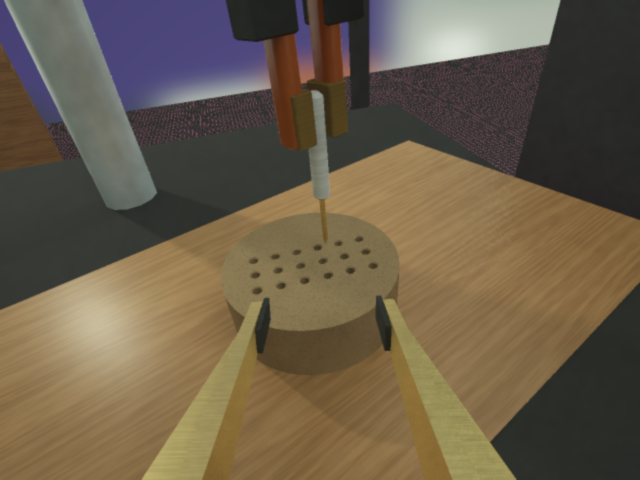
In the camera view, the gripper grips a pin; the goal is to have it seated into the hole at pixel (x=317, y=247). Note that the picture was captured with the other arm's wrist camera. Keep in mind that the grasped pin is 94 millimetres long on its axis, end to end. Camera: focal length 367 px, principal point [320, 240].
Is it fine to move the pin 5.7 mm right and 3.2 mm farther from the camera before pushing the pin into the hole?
No. That move goes the wrong way. Shift the pin 5.7 mm left and 3.2 mm farther from the camera. Then slide it straight in.

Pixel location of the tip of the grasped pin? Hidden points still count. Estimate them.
[326, 244]

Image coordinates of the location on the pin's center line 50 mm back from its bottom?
[319, 173]

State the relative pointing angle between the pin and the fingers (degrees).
1.4°

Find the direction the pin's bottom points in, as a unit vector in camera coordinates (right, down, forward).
[0.08, 0.80, 0.60]

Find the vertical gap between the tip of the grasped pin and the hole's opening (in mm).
4.1 mm

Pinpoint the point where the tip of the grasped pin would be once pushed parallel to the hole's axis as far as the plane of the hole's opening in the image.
[326, 249]

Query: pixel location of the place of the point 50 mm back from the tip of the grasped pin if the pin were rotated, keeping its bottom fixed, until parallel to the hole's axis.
[319, 173]
